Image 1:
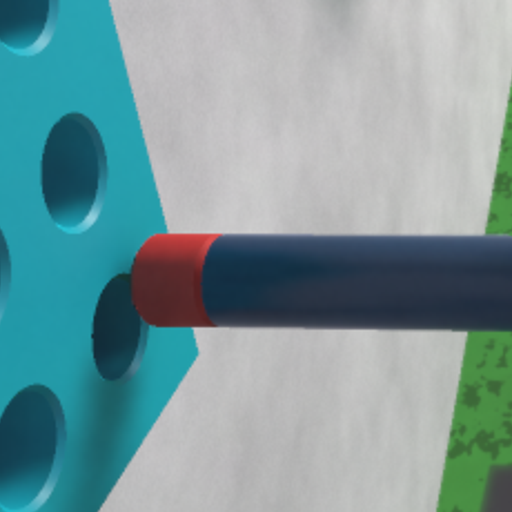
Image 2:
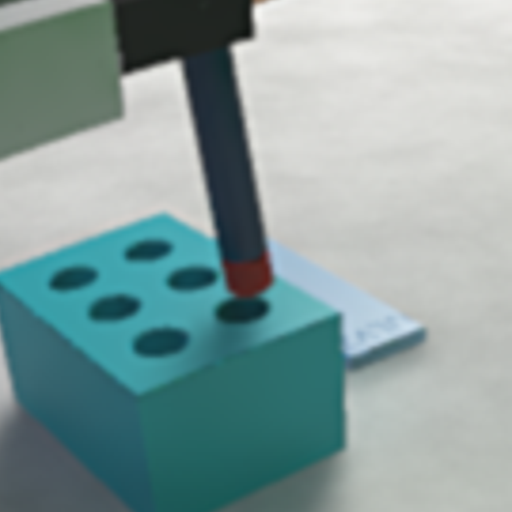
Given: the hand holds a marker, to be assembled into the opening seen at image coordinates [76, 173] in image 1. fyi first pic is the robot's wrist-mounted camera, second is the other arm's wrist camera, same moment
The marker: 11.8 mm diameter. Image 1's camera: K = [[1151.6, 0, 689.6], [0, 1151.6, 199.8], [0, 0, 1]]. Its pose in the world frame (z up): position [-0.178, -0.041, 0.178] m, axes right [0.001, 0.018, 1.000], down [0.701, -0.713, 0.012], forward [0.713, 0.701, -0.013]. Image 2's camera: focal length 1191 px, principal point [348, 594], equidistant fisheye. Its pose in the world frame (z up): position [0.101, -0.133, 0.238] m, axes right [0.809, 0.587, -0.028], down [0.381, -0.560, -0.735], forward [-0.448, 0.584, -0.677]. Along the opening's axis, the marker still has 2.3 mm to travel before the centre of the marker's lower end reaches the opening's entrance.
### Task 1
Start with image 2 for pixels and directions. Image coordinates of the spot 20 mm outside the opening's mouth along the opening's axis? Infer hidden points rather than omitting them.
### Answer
[183, 204]
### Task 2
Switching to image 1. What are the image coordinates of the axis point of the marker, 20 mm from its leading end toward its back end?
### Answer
[303, 281]
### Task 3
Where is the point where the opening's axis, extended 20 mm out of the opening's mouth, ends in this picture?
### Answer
[249, 175]
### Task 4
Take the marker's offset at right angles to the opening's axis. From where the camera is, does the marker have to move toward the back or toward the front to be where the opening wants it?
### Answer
front
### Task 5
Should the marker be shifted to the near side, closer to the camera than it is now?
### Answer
Yes
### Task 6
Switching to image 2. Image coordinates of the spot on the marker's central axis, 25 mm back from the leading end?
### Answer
[232, 192]
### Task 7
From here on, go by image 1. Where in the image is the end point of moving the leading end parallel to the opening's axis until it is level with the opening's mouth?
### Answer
[133, 279]
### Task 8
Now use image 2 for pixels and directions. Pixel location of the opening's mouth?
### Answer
[191, 278]
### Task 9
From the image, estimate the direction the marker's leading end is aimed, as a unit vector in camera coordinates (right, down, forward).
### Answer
[0.12, 0.73, 0.68]
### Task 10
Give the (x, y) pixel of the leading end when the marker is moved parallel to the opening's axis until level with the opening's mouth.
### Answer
[251, 296]
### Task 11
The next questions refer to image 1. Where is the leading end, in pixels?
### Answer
[152, 279]
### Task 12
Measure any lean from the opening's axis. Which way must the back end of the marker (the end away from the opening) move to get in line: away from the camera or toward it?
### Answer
Away from the camera
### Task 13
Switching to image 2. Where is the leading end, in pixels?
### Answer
[251, 287]
